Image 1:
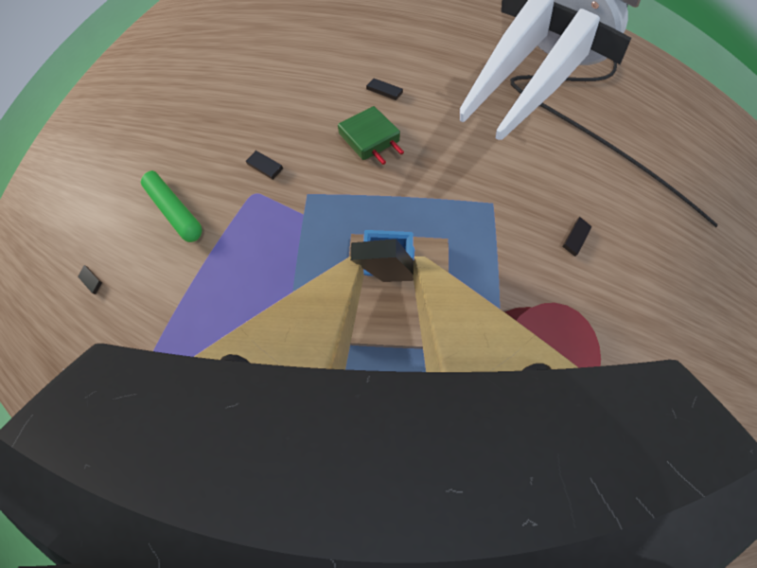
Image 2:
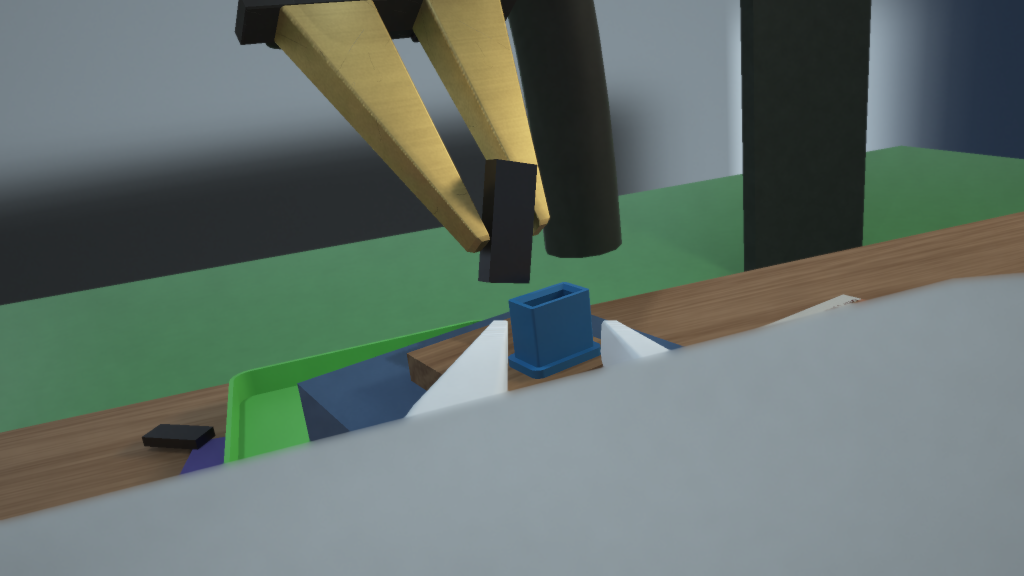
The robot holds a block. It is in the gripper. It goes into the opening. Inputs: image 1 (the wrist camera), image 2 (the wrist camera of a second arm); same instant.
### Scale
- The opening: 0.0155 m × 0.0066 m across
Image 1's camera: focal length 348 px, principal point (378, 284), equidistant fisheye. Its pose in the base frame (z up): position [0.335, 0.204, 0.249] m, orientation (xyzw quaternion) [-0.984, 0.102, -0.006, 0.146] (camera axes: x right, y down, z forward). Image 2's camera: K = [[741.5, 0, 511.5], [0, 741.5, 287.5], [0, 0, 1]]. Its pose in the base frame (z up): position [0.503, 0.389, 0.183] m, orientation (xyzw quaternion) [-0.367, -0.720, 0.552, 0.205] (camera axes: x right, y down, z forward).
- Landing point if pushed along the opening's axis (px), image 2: (504, 290)
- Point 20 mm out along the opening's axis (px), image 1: (388, 222)
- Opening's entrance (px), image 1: (388, 243)
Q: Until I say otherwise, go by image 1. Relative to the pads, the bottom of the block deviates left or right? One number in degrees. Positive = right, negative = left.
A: +16.3
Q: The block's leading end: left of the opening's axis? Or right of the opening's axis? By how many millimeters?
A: 6.0 mm right
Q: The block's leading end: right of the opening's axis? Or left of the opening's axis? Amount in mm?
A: 6.0 mm right
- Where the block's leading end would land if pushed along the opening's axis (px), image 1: (400, 276)
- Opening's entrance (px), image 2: (548, 294)
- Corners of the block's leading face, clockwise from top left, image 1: (383, 268), (418, 266), (418, 280), (383, 282)
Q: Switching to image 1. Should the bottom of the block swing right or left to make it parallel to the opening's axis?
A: Left
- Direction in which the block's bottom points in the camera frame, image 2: [-0.06, 1.00, 0.07]
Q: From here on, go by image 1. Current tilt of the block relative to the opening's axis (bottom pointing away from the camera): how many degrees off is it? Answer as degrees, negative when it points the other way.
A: +6.7
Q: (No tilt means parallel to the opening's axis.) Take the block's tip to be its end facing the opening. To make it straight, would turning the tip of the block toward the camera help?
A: Yes
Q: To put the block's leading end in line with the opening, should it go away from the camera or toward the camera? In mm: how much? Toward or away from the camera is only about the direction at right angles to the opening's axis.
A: 13.9 mm away
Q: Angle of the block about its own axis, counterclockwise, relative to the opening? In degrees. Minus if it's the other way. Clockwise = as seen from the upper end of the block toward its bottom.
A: +1.3
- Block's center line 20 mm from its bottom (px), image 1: (386, 261)
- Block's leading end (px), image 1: (400, 274)
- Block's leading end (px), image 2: (504, 282)
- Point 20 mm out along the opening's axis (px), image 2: (541, 226)
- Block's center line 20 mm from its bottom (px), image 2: (508, 214)
